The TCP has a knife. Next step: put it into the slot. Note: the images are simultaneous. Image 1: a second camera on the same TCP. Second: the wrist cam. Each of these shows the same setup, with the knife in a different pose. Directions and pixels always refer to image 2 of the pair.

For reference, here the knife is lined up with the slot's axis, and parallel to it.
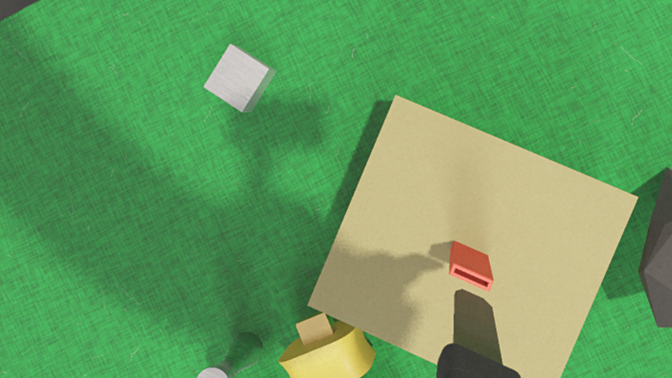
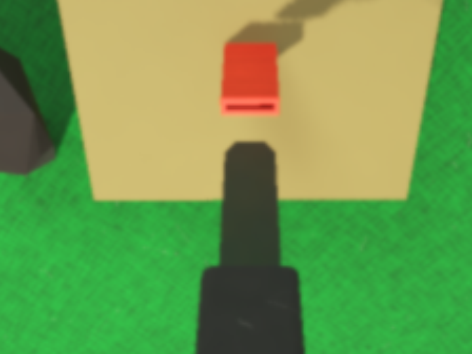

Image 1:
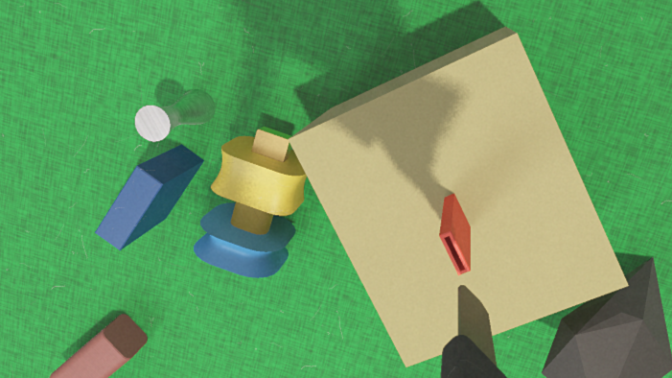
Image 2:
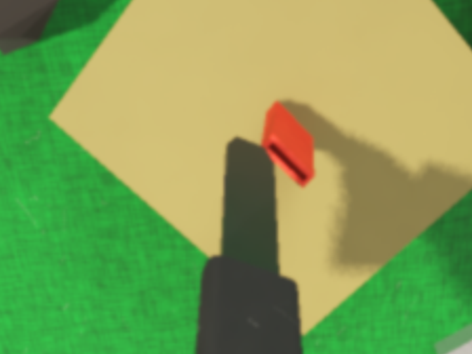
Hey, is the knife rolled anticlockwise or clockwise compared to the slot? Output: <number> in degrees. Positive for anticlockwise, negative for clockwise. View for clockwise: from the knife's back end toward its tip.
20
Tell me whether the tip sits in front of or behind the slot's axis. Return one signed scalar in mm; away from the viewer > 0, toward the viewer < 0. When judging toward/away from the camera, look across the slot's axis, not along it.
-7.6
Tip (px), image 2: [250, 142]
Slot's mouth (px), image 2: [287, 162]

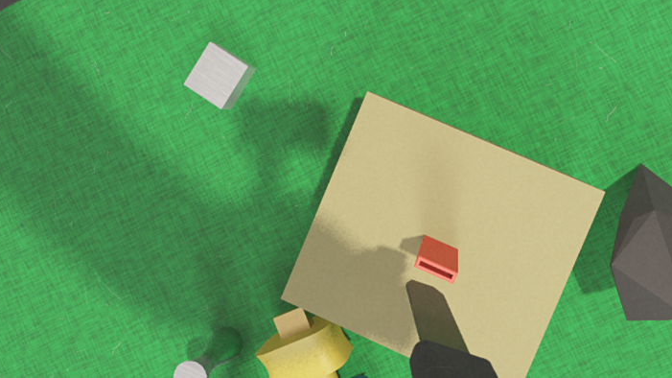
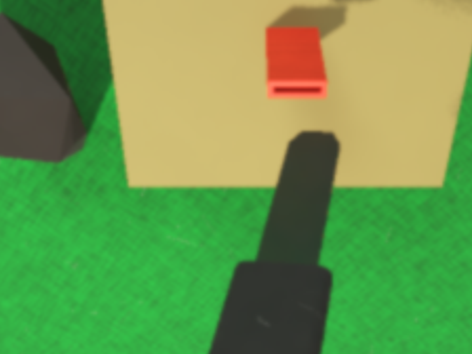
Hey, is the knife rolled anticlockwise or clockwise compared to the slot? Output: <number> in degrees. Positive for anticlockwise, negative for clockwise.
3
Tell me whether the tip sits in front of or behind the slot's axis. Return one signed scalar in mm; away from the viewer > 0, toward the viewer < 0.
1.1
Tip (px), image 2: [317, 132]
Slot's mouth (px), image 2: [297, 90]

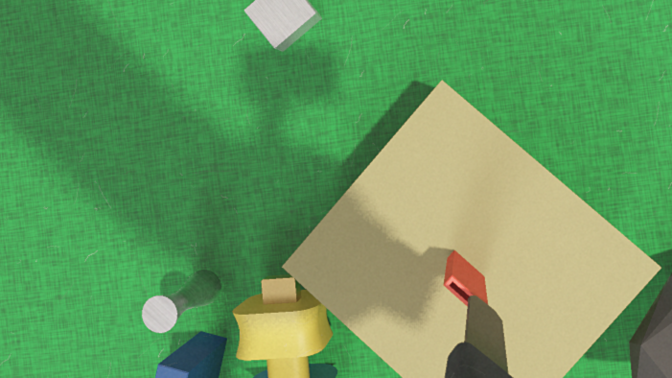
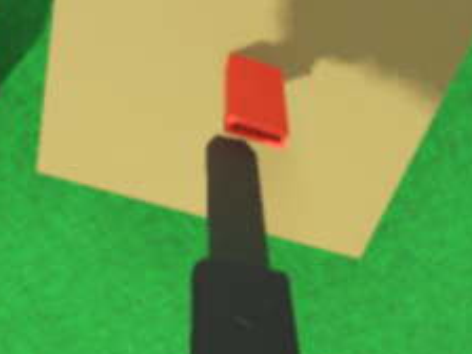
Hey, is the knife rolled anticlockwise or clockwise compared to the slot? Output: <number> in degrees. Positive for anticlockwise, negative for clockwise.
4
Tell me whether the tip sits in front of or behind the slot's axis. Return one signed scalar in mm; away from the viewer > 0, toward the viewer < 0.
0.8
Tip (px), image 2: [230, 138]
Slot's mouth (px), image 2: [256, 133]

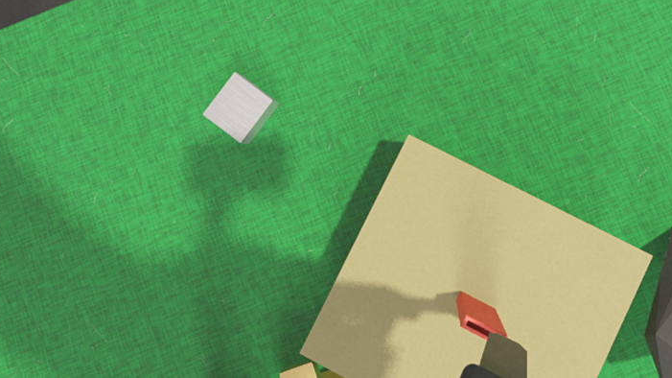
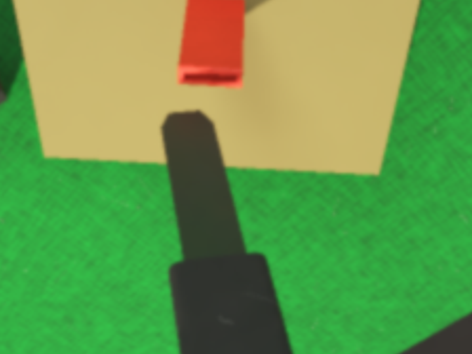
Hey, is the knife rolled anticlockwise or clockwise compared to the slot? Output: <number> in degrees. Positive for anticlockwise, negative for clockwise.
3
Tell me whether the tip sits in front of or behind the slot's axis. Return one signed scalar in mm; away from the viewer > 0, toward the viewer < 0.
5.0
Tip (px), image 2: [184, 112]
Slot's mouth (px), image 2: [210, 77]

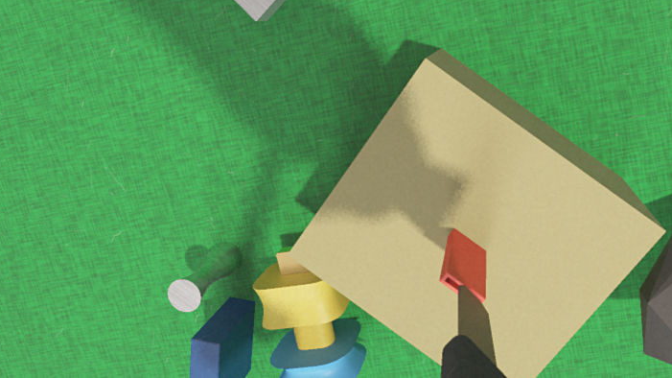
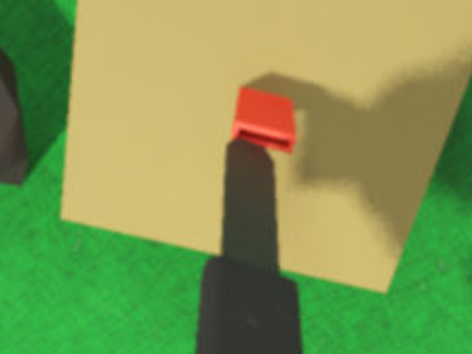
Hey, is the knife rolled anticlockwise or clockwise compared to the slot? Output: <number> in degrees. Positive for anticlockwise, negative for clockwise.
-9
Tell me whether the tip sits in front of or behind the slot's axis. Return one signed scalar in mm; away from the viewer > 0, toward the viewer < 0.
1.2
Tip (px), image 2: [250, 142]
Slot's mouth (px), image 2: [263, 137]
